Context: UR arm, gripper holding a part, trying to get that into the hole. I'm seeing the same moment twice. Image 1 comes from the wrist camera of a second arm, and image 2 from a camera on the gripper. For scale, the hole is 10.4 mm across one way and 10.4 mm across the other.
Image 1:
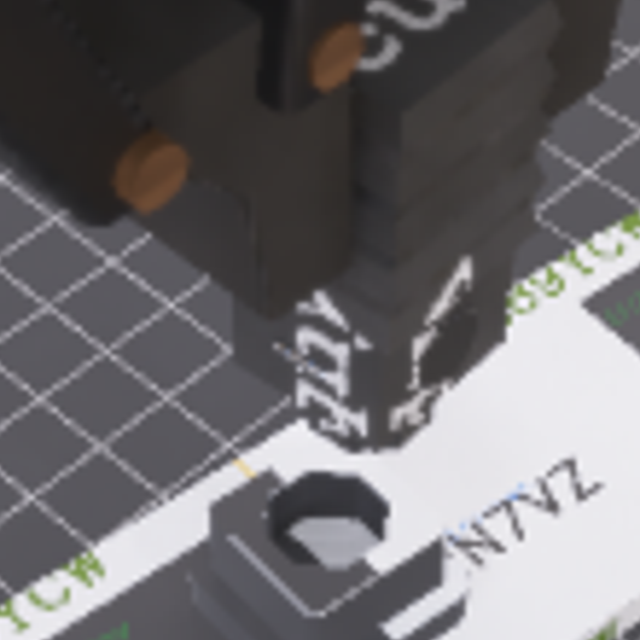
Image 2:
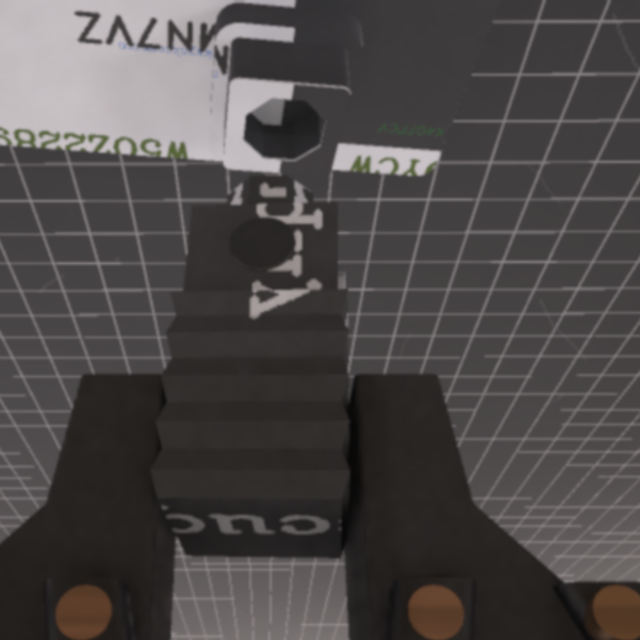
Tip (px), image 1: [367, 407]
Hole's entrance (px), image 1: [327, 517]
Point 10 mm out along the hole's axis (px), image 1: [325, 441]
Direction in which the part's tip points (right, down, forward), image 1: [-0.04, 0.66, 0.75]
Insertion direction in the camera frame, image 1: [-0.01, 0.64, 0.77]
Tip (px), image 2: [271, 204]
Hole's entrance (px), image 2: [283, 131]
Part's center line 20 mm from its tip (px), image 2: [264, 344]
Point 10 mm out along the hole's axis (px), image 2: [284, 189]
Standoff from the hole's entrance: 15.3 mm
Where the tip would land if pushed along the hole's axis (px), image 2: [270, 112]
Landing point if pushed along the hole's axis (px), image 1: [367, 525]
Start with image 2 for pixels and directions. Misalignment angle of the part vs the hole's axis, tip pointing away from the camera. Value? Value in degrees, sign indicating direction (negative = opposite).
0
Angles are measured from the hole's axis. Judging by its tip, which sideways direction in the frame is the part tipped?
Right
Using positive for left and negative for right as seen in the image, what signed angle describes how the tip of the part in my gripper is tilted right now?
-2°
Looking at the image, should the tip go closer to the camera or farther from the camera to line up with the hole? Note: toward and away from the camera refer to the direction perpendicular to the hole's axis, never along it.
Farther
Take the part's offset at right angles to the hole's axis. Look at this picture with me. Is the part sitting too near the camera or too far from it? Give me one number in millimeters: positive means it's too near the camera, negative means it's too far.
+3.2 mm
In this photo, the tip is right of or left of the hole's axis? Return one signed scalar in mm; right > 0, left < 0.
-1.7
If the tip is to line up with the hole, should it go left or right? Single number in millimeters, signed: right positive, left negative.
+1.7
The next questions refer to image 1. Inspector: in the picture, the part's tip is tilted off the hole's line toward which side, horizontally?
Left
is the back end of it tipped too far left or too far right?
right
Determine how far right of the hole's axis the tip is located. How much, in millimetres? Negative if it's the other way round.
+3.5
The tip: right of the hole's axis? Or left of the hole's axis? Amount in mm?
3.5 mm right
